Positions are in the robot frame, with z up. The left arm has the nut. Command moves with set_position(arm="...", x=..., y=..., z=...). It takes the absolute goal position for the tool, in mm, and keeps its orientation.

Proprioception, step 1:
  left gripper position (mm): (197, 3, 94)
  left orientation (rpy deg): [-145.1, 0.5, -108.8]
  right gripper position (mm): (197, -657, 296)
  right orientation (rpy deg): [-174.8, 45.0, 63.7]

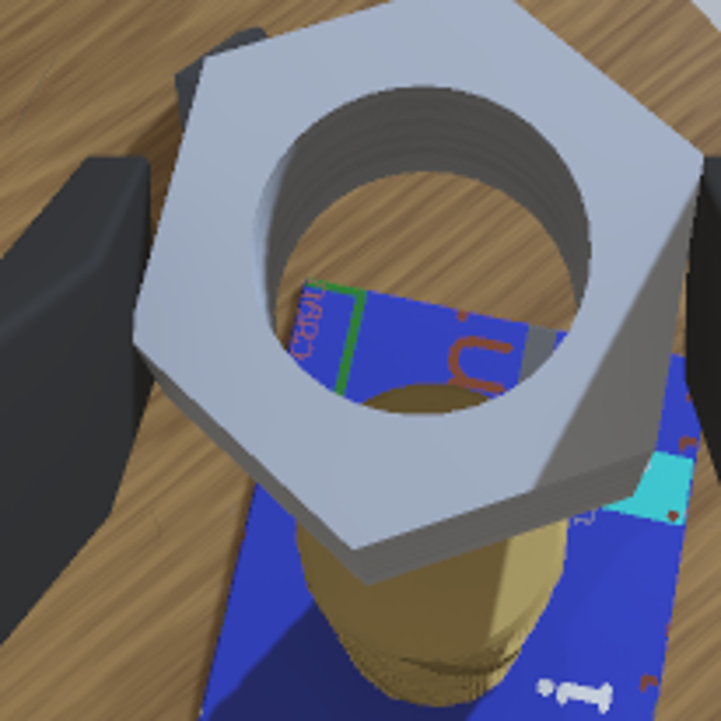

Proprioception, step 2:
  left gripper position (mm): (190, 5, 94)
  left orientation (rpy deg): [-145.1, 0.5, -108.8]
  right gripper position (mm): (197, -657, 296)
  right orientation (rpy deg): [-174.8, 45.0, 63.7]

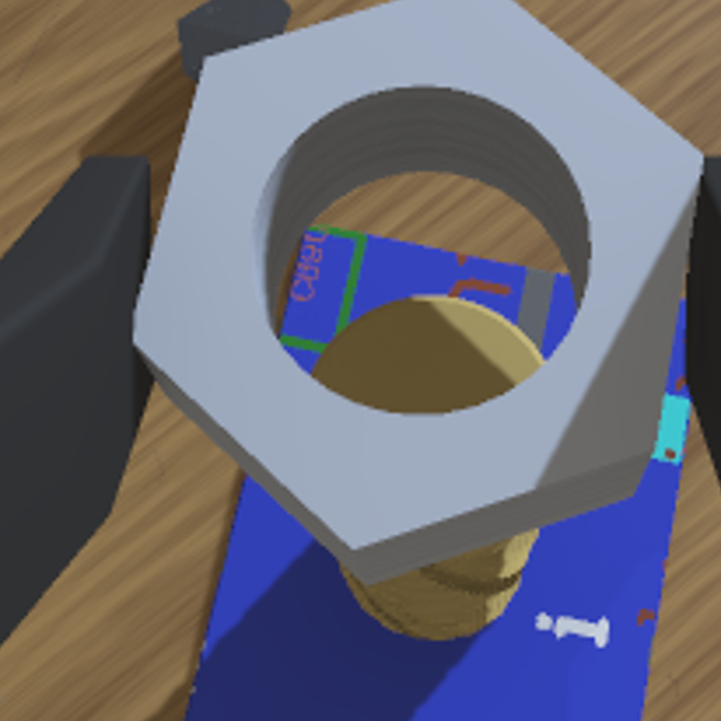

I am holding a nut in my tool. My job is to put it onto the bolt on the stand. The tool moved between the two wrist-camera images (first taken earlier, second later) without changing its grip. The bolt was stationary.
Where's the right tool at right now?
(197, -657, 296)
